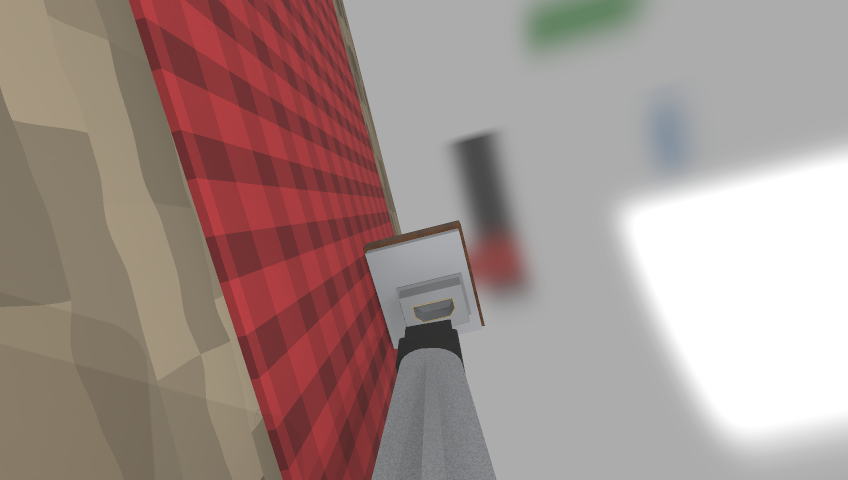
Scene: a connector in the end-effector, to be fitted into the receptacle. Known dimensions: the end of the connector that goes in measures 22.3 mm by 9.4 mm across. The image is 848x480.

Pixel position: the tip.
(429, 331)
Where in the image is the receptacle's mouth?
(434, 310)
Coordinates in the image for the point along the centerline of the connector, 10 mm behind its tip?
(430, 343)
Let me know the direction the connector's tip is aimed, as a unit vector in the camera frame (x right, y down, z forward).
[0.00, -0.29, 0.96]
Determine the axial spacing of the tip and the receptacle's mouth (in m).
0.0272 m
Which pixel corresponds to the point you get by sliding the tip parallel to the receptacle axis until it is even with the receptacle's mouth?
(429, 307)
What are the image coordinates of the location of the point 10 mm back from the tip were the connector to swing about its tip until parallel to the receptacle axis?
(429, 341)
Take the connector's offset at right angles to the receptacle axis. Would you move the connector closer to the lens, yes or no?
No
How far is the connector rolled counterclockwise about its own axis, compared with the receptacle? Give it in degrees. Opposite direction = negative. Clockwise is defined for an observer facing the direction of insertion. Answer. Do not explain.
-3
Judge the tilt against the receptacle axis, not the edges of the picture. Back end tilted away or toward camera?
away
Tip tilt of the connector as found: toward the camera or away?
As found, the tip is tilted 4° toward the camera.
